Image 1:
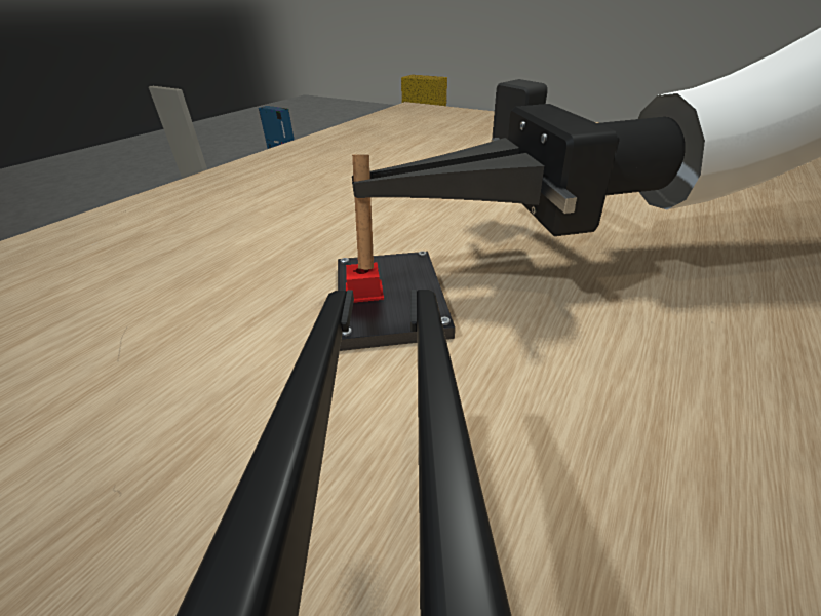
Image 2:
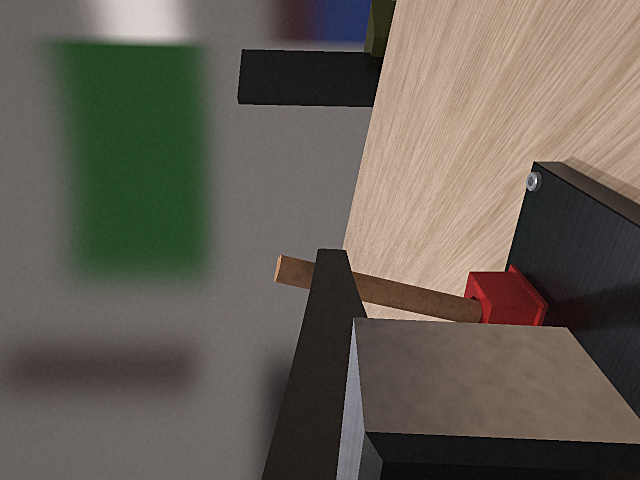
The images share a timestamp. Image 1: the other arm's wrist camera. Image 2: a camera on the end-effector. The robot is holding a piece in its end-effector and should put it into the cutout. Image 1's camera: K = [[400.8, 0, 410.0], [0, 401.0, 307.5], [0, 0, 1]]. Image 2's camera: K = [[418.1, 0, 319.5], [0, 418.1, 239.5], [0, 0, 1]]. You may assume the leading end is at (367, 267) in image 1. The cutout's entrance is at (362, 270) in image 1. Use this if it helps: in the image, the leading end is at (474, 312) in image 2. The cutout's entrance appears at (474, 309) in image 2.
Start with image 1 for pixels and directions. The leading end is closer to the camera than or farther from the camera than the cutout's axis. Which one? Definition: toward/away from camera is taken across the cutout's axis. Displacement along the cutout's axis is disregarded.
farther
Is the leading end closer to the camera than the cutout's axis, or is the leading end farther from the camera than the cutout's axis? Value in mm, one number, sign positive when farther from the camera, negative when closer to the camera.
+1
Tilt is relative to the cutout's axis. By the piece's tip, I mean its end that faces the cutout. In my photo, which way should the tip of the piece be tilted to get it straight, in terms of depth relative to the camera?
Away from the camera
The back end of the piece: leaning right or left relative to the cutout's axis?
right
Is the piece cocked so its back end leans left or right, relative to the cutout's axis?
right
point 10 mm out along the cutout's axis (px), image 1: (360, 257)
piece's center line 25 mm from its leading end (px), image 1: (365, 230)
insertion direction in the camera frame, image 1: [0.02, 0.79, 0.61]
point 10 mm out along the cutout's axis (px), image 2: (446, 308)
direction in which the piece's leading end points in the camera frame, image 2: [0.95, 0.23, 0.20]
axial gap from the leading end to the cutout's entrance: 1 mm
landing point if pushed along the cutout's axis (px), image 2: (478, 312)
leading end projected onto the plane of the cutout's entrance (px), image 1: (367, 269)
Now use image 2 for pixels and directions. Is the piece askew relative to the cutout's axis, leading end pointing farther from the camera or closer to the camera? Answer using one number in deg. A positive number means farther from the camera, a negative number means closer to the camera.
+12.1
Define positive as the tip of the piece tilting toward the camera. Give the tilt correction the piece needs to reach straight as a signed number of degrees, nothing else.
12.1
